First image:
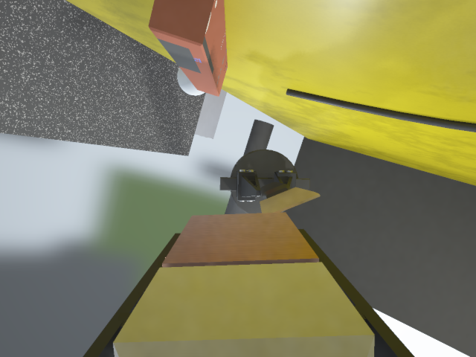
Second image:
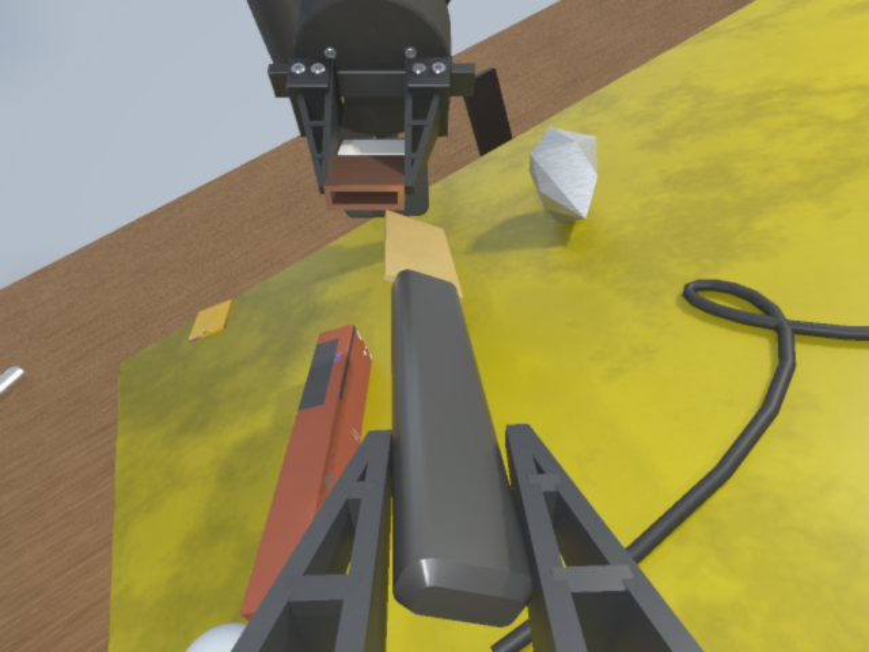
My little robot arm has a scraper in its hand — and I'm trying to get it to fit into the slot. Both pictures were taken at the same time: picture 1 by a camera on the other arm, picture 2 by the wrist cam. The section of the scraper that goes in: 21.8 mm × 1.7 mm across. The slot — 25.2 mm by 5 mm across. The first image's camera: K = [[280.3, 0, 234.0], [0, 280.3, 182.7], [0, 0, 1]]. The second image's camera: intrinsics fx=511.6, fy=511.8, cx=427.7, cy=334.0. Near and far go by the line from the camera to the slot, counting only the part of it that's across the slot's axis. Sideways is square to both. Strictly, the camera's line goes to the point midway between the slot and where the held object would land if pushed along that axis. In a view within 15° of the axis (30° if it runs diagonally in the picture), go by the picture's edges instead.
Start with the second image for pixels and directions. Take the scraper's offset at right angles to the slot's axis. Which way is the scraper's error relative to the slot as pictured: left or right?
Right
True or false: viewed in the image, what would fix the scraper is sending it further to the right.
False
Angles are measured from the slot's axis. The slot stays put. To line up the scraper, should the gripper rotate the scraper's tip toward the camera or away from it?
Rotate the tip 7° toward the camera.
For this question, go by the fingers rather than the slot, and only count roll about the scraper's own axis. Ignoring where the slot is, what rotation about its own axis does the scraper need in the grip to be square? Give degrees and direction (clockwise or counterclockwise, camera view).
23° counterclockwise
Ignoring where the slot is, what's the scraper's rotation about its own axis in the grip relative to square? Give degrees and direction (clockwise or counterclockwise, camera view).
23° clockwise
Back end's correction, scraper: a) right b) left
b
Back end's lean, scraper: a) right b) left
a
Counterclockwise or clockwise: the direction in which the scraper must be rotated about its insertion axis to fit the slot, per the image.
counterclockwise
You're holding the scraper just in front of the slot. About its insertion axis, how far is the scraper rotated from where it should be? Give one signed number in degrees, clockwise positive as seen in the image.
+21°
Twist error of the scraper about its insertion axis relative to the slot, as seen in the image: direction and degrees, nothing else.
clockwise 21°
